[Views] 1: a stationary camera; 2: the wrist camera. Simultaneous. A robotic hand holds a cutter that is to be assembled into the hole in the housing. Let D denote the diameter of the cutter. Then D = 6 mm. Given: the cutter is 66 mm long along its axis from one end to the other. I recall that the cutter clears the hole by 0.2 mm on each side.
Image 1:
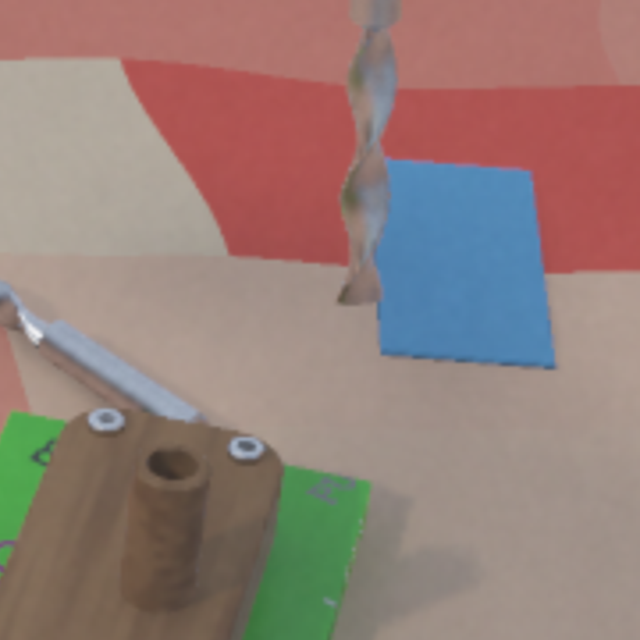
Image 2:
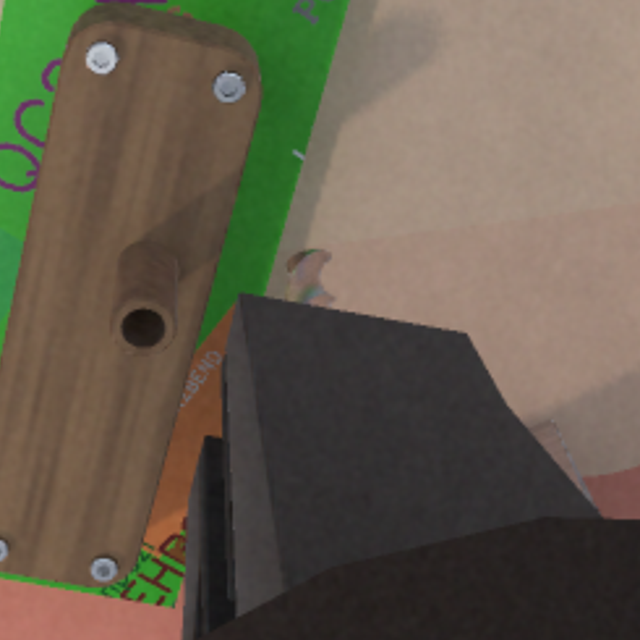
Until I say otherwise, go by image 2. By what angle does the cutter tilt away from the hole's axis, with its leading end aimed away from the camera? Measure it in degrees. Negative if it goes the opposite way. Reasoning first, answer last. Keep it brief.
If it were straight, the cutter would be seen about 26° from end-on
It's seen about 20° from end-on
Its rear end leans 26 - 20 = 6° toward the camera, so its leading end points away from the camera
Final answer: +6
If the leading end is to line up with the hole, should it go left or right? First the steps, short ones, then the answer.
Leading end at [309, 259], hole at [143, 328]
Gap along the axis ≈ 13.7 mm
Pushed straight in, it lands at [301, 215]
Its miss has a component of 162.8 px right
Scale that way ≈ 7.17 px/mm
Offset = 162.8 / 7.17 = 22.7 mm
Final answer: left
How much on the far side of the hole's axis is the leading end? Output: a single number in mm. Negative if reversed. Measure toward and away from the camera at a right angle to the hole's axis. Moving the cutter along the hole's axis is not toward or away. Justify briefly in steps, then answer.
Image 2: leading end at [309, 259], hole at [143, 328]
Image 1: leading end at [359, 299], hole at [172, 464]
Let g be the gap along the axis, d the offset away from image 2's camera, and s the offset to the right in image 2
s ≈ 22.7 mm
In image 2 it looks -10.1 mm out along the axis: 0.48 g + 0.87 d - 0.1 s = -10.1
In image 1 it looks 22.5 mm out along the axis: 0.81 g - 0.58 d + 0.08 s = 22.5
Solving: g = 13.7 mm, d = -16.6 mm
Final answer: -16.6
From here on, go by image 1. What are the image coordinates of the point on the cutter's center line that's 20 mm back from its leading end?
[367, 148]
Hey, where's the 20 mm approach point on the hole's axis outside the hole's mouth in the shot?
[188, 325]
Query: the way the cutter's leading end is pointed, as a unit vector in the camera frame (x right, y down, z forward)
[0.00, 0.83, 0.56]
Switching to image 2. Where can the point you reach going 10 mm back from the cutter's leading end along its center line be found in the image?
[309, 287]
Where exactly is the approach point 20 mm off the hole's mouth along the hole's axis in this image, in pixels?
[138, 403]
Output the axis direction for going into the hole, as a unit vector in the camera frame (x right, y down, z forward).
[-0.05, -0.42, 0.91]
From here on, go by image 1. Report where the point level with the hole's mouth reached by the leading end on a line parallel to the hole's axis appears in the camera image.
[344, 392]
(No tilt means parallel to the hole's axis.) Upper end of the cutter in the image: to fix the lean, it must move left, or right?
right
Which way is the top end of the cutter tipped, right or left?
It's tipped left.
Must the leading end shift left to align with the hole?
yes
